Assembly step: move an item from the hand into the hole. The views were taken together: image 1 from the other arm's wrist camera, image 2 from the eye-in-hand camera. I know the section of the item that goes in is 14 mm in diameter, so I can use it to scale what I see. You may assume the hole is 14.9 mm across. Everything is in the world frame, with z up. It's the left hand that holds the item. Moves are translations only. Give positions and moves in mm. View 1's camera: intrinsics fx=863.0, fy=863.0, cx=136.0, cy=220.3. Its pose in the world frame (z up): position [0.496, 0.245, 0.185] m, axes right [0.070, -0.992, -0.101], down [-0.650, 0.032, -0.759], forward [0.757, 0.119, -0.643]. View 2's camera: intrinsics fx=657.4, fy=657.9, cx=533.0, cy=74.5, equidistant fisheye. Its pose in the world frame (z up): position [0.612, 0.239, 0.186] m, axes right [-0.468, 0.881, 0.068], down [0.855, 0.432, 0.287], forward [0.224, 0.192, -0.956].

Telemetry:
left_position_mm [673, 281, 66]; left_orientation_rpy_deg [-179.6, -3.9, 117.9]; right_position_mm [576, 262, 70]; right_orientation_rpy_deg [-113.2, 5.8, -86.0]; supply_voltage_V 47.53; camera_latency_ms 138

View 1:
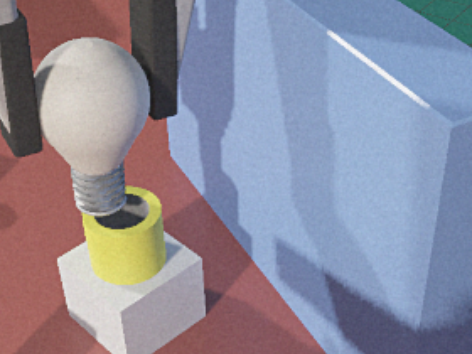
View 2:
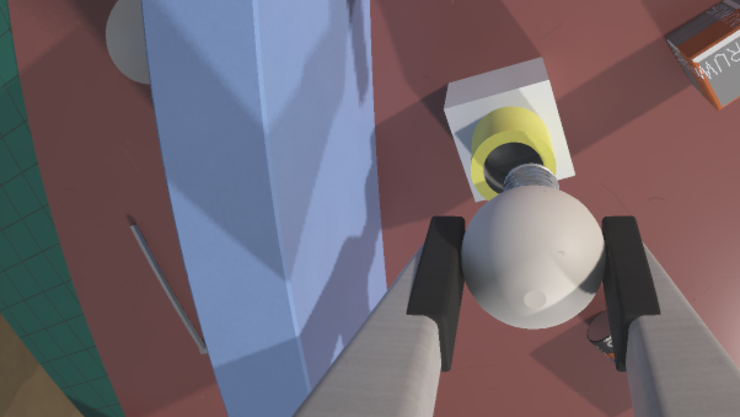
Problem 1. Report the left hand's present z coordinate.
66 mm
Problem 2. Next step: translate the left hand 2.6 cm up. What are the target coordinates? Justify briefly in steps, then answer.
Now at [673, 281, 66]
Move by [0, 0, 26]
x: 673 + 0 = 673
y: 281 + 0 = 281
z: 66 + 26 = 92
Answer: [673, 281, 92]
